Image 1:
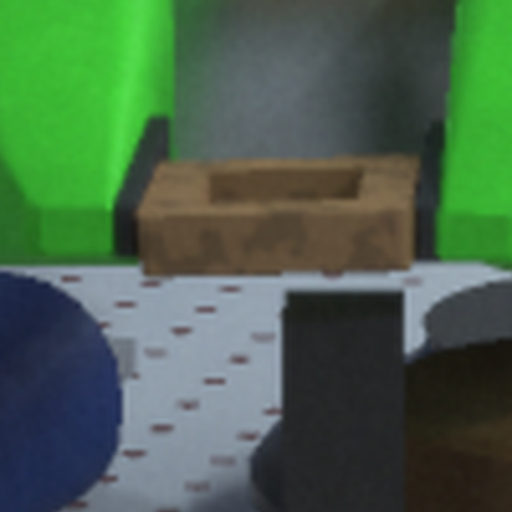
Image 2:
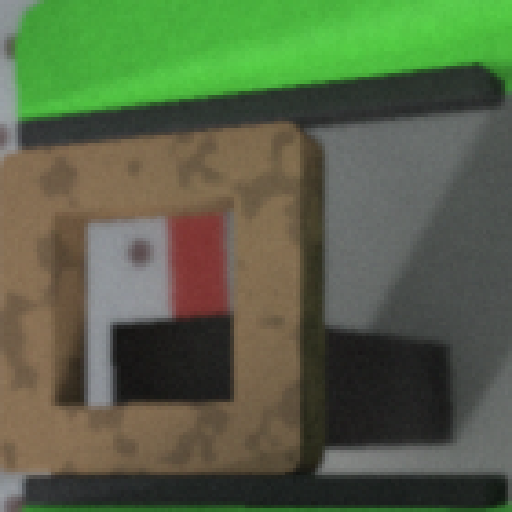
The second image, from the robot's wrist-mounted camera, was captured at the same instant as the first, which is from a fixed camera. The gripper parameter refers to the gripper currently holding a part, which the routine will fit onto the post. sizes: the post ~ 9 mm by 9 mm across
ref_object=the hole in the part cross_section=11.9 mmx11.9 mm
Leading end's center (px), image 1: [284, 246]
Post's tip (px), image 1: [343, 304]
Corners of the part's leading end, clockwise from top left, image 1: [162, 221], [423, 215], [412, 272], [139, 279]
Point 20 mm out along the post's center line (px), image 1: [341, 34]
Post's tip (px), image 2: [173, 387]
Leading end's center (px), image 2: [173, 312]
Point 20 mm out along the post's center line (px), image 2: [7, 379]
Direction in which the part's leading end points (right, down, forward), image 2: [0.45, 0.03, 0.89]
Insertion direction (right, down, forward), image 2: [0.47, -0.01, 0.88]
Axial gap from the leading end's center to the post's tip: 4 mm
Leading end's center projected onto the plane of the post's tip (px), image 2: [199, 316]
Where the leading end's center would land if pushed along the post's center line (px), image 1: [285, 297]
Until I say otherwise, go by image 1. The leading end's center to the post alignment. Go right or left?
Right
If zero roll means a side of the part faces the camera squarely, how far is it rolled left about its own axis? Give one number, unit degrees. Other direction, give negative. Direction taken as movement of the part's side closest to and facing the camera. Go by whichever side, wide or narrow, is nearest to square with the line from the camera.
4.3
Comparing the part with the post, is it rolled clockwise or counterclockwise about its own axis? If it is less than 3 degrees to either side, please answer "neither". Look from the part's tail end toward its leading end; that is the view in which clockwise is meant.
neither
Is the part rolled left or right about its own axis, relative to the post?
Left
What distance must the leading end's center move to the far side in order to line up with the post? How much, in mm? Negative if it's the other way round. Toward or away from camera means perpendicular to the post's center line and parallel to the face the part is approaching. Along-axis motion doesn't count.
-2
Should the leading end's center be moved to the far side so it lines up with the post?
No
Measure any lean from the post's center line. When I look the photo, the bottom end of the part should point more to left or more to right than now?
left
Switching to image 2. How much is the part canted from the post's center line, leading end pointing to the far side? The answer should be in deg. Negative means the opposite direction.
1.3
